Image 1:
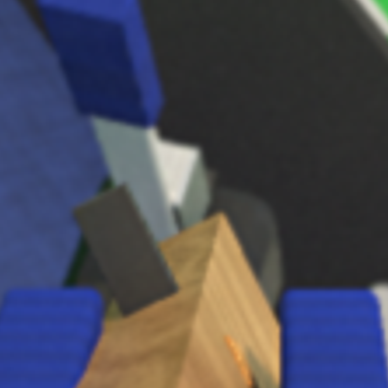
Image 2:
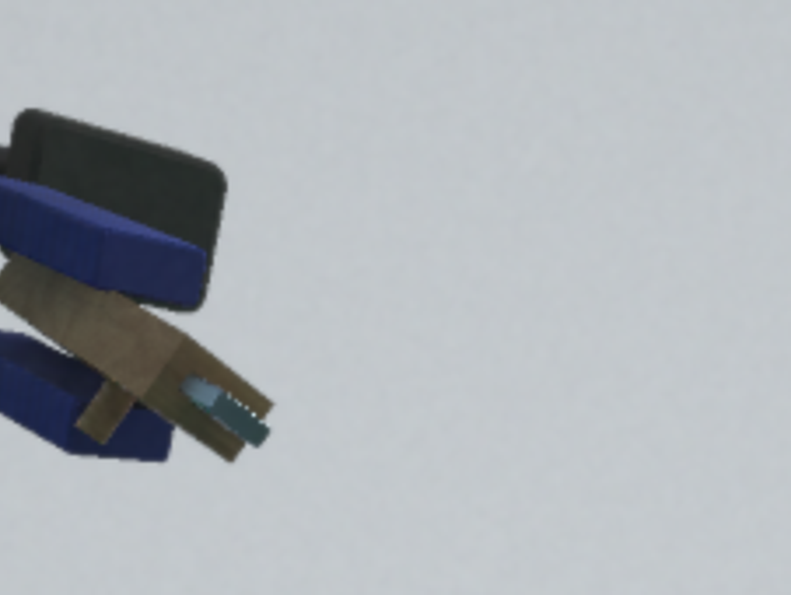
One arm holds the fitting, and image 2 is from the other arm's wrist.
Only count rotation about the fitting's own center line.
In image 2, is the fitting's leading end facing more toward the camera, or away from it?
toward
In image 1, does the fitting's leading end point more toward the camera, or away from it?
away
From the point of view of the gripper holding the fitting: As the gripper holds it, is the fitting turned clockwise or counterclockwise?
counterclockwise
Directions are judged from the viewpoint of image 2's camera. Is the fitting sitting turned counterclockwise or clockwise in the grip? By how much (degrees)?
clockwise, 26°
